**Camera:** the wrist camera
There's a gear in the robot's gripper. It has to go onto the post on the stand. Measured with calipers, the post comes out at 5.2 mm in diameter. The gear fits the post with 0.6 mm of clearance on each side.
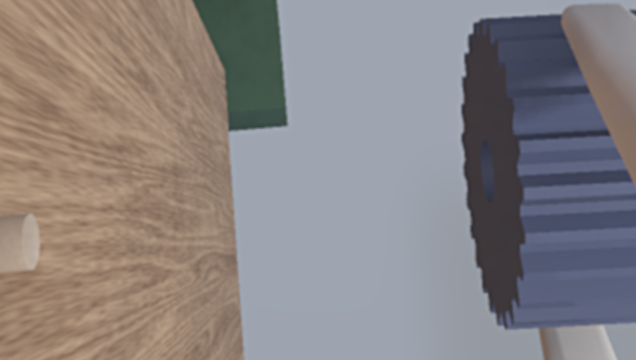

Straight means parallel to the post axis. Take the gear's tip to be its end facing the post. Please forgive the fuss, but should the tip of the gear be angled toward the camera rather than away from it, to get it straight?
Yes
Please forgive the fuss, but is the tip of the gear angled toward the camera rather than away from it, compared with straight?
No
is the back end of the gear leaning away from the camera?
no
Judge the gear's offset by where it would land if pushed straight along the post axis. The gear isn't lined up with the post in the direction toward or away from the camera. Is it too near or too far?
Too far
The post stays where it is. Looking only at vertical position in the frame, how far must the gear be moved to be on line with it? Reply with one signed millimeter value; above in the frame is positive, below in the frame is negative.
-2.8 mm
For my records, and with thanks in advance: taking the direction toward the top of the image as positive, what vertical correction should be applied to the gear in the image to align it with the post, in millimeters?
-2.8 mm
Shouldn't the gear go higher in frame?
No
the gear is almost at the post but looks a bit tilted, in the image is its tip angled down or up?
its tip is angled up.
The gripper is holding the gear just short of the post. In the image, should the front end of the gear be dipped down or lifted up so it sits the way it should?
down
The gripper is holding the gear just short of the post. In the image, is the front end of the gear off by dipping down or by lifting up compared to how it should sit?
up
